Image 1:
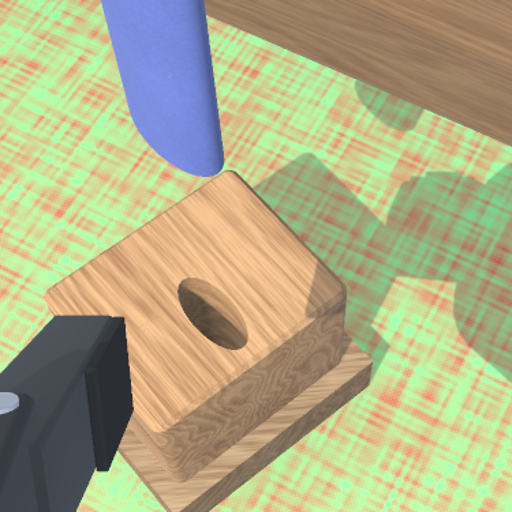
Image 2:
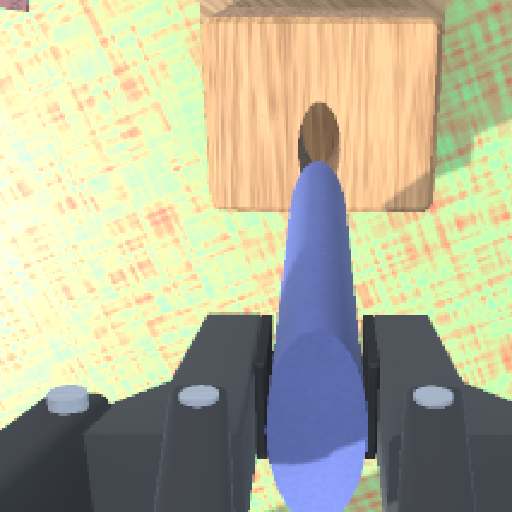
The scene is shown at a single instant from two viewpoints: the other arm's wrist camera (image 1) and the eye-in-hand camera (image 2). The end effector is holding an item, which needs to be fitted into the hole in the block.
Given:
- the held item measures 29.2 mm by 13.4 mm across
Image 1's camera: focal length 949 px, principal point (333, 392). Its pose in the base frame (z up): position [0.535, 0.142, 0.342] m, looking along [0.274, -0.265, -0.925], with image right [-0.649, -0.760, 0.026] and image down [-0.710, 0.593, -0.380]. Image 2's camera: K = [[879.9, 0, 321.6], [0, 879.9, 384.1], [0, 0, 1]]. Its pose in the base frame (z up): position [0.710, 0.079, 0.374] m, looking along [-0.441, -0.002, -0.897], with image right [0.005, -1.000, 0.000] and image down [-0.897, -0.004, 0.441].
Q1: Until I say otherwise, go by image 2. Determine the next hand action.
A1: It's lined up and straight, so guide it straight in.
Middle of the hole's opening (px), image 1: (212, 313)
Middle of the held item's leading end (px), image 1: (175, 130)
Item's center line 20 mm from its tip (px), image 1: (163, 65)
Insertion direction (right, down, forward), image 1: [-0.03, 0.38, 0.92]
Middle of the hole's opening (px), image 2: (319, 149)
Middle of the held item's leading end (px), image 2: (318, 224)
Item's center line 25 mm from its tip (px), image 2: (317, 258)
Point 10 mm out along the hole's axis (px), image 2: (319, 156)
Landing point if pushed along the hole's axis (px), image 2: (319, 149)
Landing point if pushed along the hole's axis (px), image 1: (212, 313)
